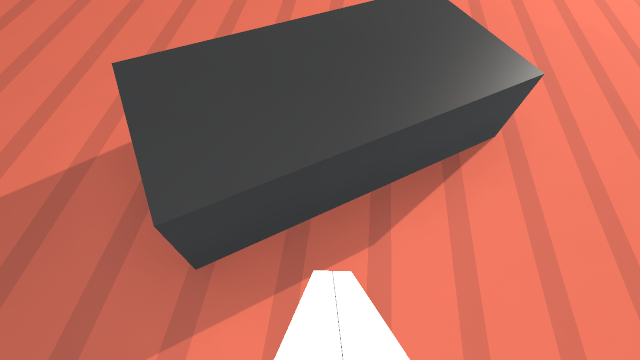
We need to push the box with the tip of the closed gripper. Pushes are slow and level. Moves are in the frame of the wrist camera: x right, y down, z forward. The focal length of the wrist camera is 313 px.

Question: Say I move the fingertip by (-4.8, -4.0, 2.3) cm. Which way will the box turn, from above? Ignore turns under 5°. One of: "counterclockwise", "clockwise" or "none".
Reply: clockwise
